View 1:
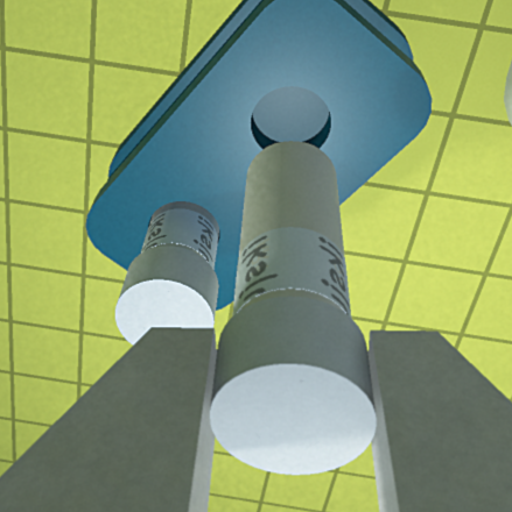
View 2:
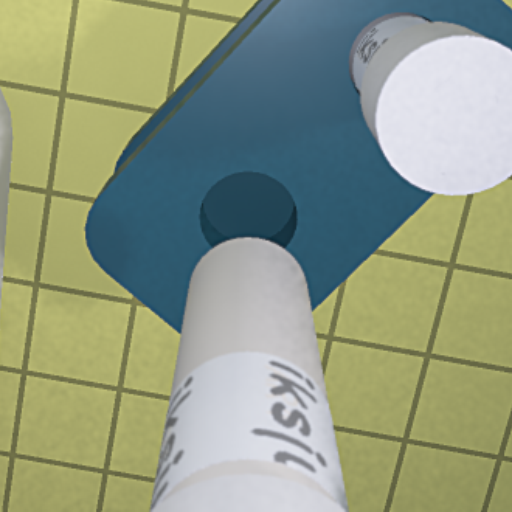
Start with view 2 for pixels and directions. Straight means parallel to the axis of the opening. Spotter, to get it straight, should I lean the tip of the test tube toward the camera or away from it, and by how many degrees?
Toward the camera, 2°
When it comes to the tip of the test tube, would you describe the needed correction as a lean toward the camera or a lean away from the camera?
Toward
